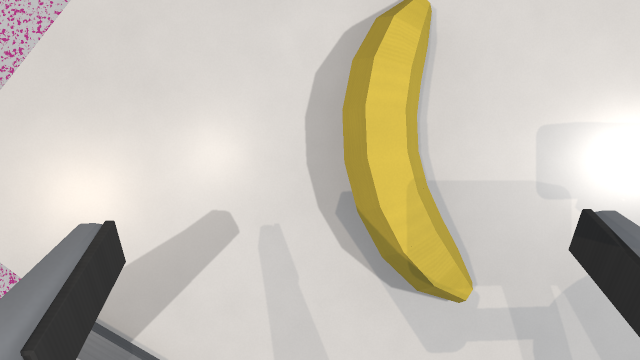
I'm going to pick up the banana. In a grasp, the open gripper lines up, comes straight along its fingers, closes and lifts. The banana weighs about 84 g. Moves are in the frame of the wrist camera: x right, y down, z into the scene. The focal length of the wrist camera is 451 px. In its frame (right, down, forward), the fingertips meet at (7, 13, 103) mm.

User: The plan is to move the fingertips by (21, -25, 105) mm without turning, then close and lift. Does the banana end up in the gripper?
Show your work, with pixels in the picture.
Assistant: Open fingertips: (268, 155) and (492, 150)
Their height above the table: 12 mm
Way in: clear.
The fingers overlap it by 24 mm from their tips.
Width at the pads: 35 mm
Once gripped, the pads press on it about 5° from head-on.
Weight: about 84 g
Center of mass: (397, 154)
The pads can hold that.
Answer: Yes

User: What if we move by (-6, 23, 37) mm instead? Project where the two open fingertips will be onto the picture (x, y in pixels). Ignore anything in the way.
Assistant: (155, 298) and (488, 288)

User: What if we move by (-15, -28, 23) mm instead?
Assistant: (102, 128) and (473, 121)

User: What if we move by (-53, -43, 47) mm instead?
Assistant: (23, 92) and (339, 87)
